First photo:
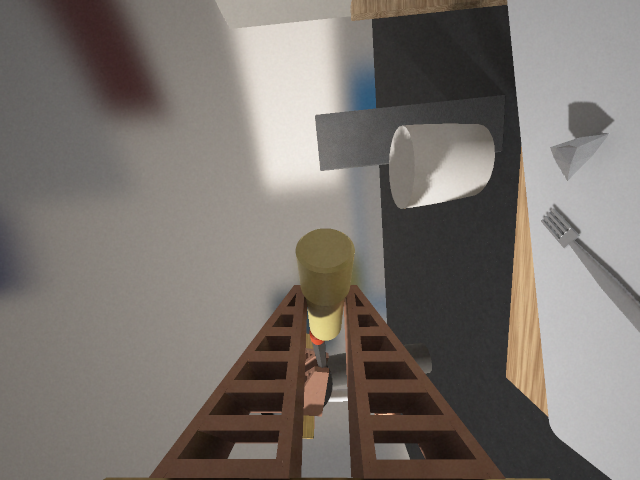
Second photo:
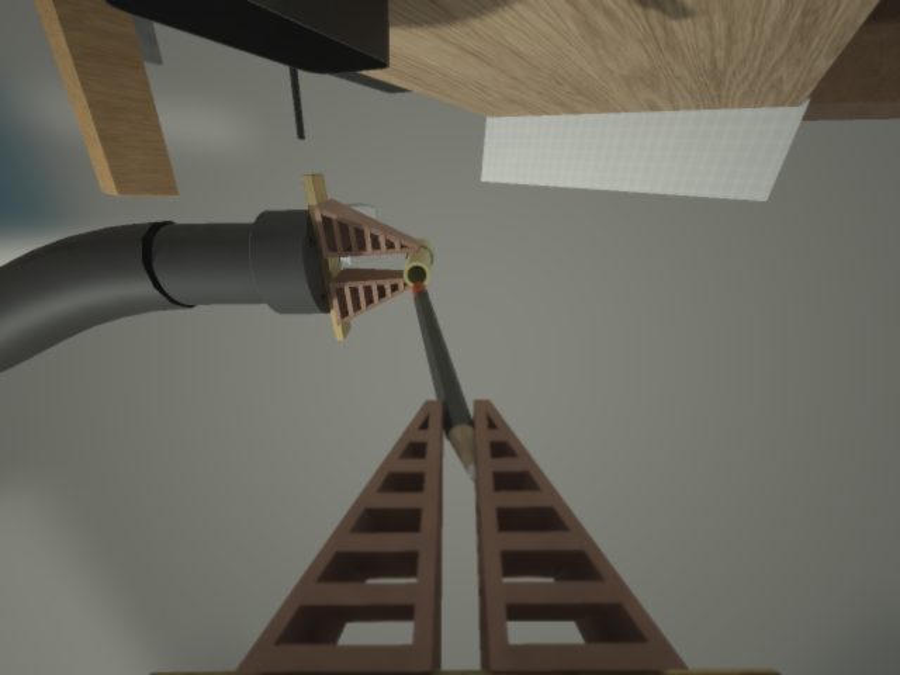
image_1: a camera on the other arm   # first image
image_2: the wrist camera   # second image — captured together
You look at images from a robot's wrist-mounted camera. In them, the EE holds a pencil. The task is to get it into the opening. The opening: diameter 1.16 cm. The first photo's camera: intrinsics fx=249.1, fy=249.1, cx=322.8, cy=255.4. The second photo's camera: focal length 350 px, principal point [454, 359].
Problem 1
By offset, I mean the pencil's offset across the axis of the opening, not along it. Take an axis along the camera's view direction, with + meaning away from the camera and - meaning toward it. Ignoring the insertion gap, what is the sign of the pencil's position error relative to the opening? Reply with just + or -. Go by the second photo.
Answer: +
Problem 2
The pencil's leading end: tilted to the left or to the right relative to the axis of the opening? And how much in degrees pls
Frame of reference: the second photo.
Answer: Left, 7.7°
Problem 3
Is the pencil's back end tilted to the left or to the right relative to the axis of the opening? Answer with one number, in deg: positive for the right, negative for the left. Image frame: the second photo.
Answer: 7.7
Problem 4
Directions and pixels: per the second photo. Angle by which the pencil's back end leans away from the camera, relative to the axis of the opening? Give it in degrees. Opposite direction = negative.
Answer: -2.4
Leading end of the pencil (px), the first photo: [317, 331]
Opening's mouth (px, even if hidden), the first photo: [325, 324]
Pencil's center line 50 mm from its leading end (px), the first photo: [320, 349]
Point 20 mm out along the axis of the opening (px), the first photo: [325, 340]
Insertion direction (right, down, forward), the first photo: [-0.01, -0.63, -0.77]
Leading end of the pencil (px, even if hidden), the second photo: [418, 289]
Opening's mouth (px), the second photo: [416, 275]
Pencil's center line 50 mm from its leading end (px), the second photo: [429, 325]
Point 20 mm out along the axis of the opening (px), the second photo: [415, 286]
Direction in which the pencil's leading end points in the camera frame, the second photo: [-0.18, -0.49, 0.85]
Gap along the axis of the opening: 1.13 cm
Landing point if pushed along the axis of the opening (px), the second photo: [419, 282]
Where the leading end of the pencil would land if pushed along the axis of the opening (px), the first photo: [316, 322]
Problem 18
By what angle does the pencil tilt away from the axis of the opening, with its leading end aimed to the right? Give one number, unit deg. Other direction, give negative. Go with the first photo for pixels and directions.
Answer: -1.0
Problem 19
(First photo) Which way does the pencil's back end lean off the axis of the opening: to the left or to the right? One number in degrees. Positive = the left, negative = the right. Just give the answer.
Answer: -1.0
